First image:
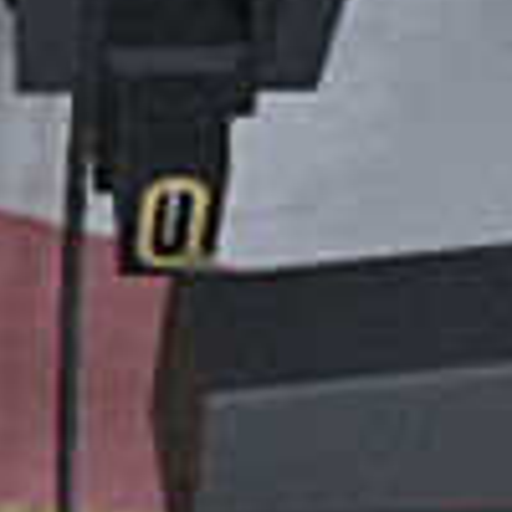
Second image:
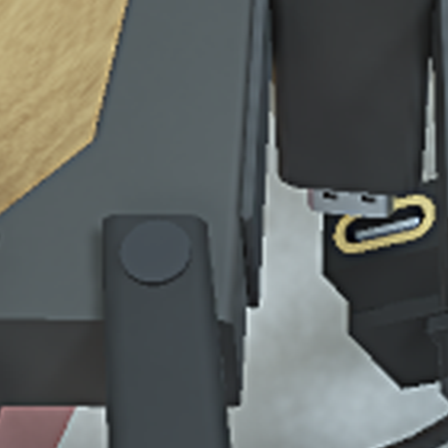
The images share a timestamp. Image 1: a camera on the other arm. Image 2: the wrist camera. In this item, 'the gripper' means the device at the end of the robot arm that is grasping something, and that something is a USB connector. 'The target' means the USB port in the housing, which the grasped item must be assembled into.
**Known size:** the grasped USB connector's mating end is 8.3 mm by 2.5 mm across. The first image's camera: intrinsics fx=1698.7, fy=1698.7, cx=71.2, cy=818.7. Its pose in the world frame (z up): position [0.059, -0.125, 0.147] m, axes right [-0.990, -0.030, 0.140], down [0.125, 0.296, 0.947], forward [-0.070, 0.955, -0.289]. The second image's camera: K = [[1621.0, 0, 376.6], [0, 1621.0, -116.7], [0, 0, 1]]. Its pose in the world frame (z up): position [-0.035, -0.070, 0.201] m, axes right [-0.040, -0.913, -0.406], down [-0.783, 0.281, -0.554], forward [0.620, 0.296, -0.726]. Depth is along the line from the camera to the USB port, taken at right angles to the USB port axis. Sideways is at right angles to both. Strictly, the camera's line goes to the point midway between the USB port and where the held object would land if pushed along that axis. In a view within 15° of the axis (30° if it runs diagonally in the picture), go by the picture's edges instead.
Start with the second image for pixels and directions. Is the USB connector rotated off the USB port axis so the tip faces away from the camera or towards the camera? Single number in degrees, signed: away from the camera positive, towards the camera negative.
15

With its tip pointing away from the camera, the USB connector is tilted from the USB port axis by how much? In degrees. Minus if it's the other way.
15

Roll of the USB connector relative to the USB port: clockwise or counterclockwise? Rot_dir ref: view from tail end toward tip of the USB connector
clockwise

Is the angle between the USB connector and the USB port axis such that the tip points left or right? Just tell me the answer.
left

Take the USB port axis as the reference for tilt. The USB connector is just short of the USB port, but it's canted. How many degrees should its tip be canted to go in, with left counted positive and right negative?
-20°

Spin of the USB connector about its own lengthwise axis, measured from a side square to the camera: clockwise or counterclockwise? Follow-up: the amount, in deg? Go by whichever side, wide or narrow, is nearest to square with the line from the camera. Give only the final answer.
clockwise, 5°
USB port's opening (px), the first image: (171, 224)
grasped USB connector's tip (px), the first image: (190, 298)
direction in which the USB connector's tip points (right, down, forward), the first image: [-0.06, -0.74, 0.67]
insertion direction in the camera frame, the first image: [-0.04, -0.96, 0.29]
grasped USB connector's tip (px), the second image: (350, 205)
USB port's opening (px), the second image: (384, 224)
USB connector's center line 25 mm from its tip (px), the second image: (352, 44)
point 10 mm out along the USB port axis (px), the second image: (340, 171)
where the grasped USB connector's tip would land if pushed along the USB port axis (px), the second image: (376, 236)
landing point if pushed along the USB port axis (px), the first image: (185, 230)

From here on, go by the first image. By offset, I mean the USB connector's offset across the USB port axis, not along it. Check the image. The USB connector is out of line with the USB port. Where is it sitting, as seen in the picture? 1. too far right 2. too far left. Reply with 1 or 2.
1

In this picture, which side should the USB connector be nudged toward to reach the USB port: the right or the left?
It should be nudged toward the left.
